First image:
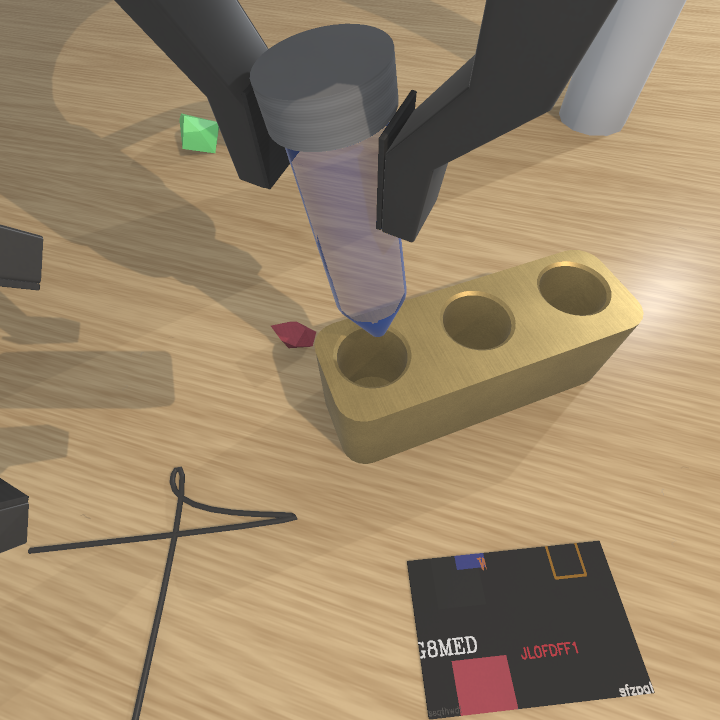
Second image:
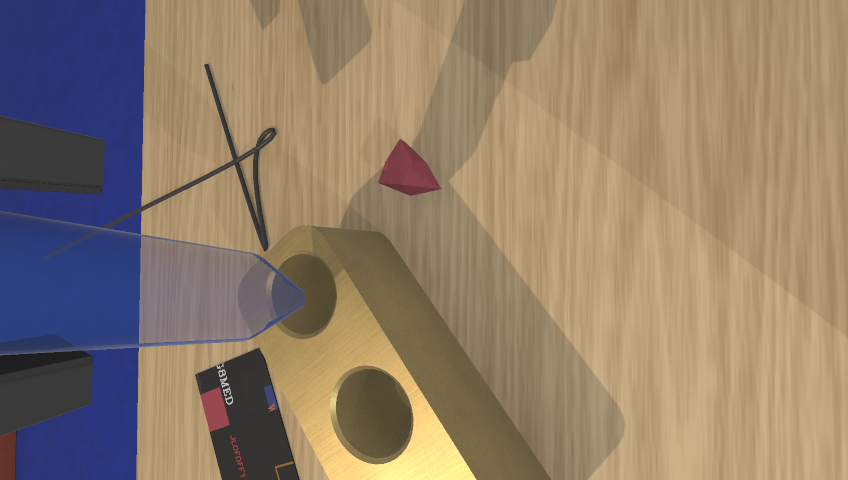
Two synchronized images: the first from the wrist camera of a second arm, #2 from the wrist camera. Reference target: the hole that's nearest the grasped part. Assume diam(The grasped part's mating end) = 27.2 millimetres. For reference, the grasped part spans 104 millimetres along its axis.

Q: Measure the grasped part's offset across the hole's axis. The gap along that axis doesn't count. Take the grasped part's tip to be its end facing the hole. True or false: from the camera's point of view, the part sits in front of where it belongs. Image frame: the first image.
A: False
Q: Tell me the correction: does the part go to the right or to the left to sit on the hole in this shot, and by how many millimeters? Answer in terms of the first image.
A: To the left, 2.4 millimeters
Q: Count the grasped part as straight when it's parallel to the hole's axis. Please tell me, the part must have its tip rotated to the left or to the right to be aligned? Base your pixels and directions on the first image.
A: To the left.
